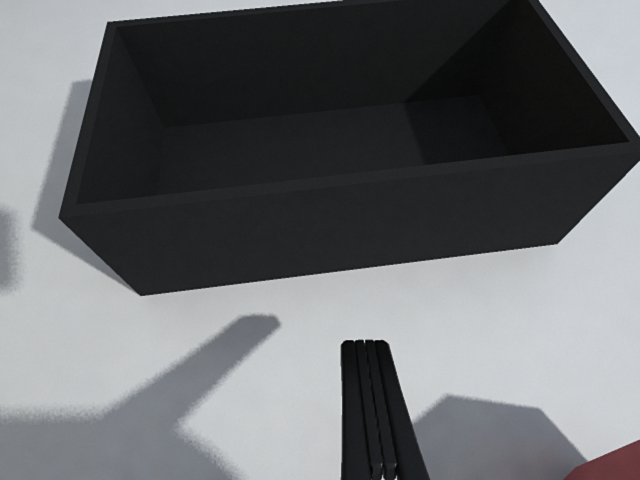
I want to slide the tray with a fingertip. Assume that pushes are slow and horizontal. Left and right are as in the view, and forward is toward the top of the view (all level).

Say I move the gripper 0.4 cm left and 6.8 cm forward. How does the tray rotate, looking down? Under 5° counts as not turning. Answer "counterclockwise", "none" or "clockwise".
none

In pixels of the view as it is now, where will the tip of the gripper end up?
(342, 155)

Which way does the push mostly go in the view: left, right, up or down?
up

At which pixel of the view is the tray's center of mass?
(337, 148)

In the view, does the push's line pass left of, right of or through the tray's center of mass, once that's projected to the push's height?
Through it

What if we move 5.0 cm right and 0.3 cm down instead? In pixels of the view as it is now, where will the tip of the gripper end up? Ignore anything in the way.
(544, 347)
